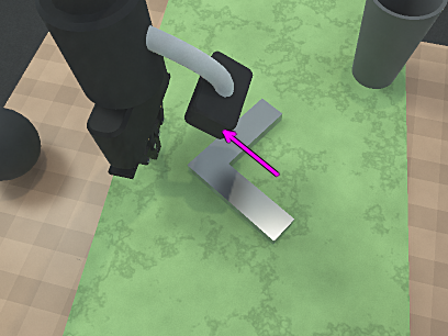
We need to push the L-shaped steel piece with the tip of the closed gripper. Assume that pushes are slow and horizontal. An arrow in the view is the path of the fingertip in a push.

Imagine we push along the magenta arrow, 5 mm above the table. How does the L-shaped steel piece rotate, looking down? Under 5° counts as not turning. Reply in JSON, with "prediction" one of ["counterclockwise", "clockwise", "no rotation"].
{"prediction": "counterclockwise"}
